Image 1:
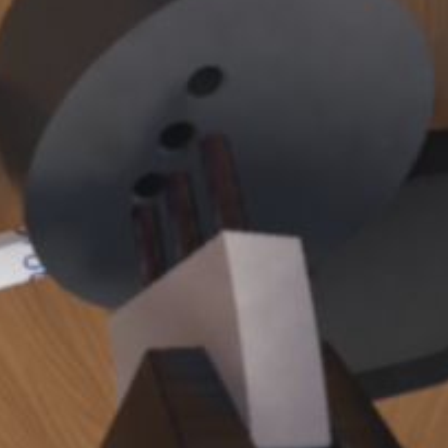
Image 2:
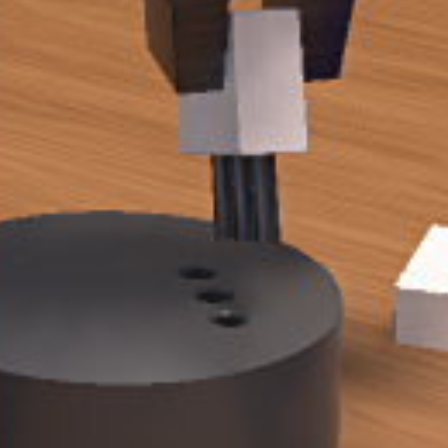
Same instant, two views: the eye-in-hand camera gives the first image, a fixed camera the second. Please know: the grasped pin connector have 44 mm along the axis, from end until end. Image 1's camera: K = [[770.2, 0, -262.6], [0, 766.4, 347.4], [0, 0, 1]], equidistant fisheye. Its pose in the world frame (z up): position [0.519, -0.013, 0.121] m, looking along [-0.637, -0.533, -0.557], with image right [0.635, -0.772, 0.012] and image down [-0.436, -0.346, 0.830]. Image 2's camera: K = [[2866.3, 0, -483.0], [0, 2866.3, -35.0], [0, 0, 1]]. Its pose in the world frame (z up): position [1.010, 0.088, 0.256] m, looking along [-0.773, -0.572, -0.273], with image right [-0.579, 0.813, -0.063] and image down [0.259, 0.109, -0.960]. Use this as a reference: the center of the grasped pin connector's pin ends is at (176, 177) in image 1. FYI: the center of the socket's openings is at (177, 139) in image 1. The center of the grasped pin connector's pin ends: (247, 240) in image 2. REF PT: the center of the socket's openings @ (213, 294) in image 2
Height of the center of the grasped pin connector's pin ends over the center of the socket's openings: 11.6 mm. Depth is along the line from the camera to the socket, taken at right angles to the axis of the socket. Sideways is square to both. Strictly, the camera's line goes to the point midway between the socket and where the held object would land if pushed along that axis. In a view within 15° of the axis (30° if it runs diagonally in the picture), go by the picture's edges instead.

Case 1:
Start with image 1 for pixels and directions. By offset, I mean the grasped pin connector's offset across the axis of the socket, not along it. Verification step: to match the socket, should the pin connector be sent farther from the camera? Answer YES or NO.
YES

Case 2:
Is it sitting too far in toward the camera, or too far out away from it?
Too far in toward the camera

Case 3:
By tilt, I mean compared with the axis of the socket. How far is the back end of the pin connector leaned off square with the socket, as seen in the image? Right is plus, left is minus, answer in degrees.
-15°

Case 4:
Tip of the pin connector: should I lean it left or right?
Left.

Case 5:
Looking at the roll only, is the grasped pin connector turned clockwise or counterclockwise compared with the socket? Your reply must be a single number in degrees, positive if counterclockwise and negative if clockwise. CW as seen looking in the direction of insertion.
4

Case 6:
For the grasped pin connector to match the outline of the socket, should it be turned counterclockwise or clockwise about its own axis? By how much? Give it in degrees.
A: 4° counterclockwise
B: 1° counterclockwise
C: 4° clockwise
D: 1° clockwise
C

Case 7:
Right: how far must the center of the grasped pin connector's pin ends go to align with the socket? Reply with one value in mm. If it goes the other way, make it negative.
3.4

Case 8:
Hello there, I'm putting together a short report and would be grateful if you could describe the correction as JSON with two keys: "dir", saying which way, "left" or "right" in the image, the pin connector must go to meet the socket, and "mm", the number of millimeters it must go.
{"dir": "right", "mm": 3.4}

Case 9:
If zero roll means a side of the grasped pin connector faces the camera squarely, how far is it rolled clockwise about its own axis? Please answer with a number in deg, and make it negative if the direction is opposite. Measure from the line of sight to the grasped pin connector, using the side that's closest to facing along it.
34

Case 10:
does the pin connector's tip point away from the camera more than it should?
no

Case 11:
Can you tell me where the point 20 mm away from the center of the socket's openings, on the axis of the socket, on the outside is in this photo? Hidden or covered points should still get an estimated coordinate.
(223, 226)

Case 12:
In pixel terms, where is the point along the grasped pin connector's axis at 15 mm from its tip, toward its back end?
(192, 268)

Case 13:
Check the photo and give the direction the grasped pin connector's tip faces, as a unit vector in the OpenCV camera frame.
[0.02, -0.97, 0.25]

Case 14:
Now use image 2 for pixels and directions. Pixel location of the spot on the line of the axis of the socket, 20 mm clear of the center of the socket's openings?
(213, 199)

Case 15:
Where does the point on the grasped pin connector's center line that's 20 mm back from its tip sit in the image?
(241, 137)

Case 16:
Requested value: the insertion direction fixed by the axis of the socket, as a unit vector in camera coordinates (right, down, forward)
[0.06, 0.96, 0.27]

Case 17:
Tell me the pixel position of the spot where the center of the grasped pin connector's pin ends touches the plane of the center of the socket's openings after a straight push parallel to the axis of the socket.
(247, 295)

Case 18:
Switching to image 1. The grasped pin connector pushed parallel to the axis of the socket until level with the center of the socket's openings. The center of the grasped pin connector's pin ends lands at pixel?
(150, 128)
